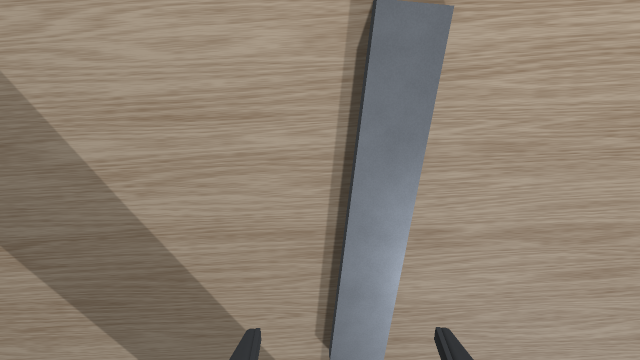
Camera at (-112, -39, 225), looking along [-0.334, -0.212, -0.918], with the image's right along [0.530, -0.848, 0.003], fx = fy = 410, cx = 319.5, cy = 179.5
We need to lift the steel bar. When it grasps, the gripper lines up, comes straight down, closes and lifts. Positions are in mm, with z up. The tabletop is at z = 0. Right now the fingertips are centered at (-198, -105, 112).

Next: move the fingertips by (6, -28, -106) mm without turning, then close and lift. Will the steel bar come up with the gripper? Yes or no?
Yes

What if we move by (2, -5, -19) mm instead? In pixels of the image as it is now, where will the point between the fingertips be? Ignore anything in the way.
(357, 300)

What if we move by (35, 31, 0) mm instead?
(325, 220)

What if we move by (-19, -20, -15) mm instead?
(361, 354)

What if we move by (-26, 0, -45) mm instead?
(311, 299)
